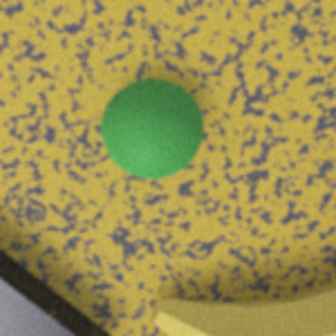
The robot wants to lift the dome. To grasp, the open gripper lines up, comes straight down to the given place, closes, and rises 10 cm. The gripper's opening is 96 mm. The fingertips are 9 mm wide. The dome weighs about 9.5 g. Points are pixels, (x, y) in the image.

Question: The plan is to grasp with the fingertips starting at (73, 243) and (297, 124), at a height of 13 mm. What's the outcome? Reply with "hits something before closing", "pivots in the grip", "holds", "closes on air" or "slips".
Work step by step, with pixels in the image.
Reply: Way in: clear.
Between the pads: nothing. They close 2 mm to the side of it.
Answer: closes on air
